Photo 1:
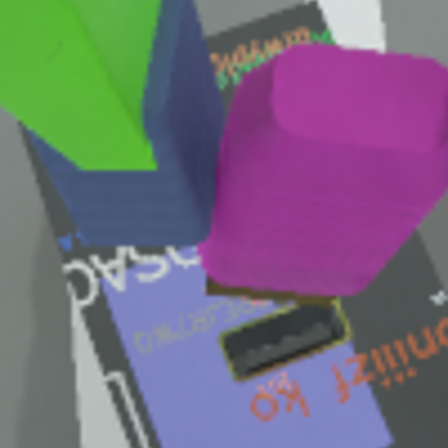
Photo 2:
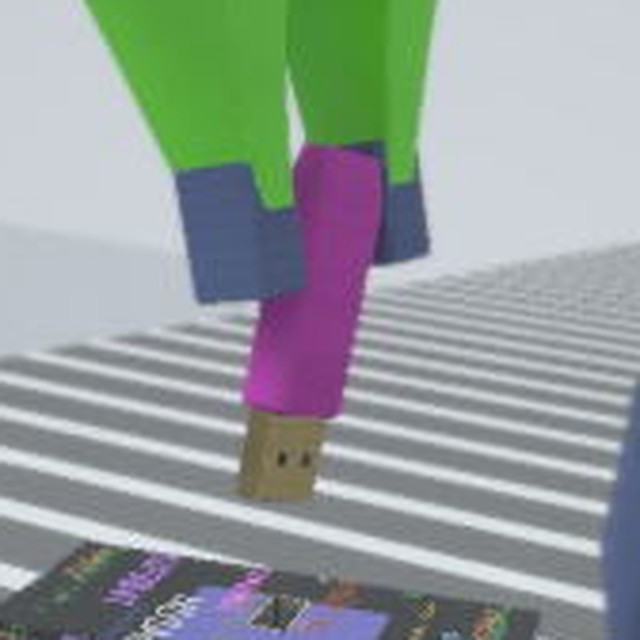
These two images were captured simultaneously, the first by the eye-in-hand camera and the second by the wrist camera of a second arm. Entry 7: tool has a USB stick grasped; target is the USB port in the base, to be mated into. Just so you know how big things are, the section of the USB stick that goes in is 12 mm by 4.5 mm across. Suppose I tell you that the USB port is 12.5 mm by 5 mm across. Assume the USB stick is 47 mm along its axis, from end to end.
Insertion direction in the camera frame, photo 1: [-0.11, 0.38, 0.92]
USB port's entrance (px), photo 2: [279, 613]

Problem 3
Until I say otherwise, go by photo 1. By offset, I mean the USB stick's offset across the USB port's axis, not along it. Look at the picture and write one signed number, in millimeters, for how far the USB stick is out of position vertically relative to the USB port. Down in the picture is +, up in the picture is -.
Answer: -2 mm

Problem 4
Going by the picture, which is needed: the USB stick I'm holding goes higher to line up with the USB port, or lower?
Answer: lower
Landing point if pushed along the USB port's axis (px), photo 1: [277, 318]
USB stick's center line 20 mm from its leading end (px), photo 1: [300, 219]
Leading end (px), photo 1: [269, 278]
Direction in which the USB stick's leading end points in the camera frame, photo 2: [-0.20, 0.97, 0.16]
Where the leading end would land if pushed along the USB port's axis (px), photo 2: [264, 610]

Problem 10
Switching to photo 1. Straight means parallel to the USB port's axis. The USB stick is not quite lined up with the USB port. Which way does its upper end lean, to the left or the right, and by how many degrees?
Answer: To the right, 9.9°

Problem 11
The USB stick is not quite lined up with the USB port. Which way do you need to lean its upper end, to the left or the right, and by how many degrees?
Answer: To the left, 9.9°
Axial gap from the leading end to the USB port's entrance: 17 mm

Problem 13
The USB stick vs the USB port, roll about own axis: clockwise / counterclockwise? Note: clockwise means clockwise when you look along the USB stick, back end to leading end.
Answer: Clockwise

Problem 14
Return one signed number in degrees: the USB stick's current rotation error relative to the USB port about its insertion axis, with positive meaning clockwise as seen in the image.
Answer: 24.8
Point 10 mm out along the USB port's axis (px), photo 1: [280, 315]
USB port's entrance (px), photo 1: [284, 337]
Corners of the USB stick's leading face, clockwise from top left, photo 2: [232, 492], [288, 493], [312, 500], [258, 501]
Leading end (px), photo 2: [273, 496]
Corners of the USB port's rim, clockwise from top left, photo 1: [220, 336], [330, 294], [348, 337], [237, 380]
